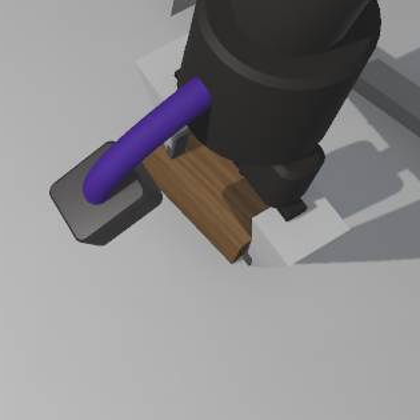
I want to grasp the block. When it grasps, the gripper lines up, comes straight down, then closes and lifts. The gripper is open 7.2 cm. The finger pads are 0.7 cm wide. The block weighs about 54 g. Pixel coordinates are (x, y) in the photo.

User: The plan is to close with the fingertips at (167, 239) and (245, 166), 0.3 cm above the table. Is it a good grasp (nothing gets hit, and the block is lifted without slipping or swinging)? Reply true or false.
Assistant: true
